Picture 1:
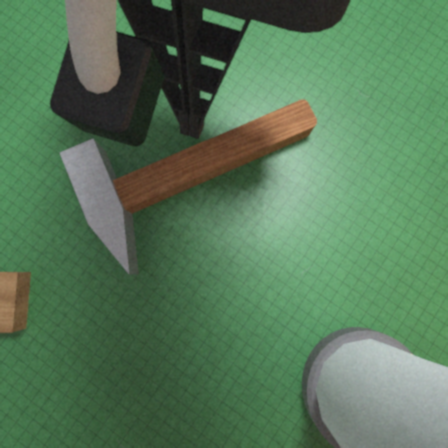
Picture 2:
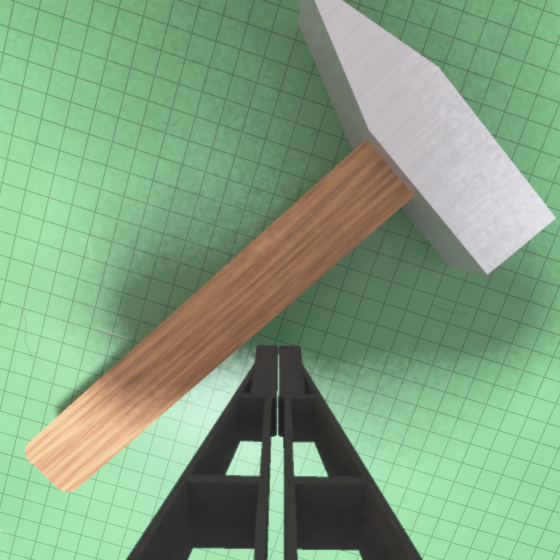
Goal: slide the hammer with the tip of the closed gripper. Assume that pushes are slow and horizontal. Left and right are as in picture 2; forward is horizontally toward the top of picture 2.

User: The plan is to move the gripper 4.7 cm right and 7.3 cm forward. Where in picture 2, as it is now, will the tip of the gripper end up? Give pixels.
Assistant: [413, 160]

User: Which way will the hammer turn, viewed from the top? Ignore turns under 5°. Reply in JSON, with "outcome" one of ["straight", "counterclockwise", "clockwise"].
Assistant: {"outcome": "clockwise"}

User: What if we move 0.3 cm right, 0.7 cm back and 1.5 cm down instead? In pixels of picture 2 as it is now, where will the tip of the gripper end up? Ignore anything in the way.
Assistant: [285, 366]

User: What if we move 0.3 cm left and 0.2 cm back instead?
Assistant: [270, 368]

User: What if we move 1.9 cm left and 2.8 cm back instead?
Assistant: [229, 433]

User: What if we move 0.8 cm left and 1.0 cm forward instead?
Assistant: [256, 336]

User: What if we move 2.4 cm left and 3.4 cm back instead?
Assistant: [216, 448]

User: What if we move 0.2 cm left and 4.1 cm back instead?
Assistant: [272, 465]
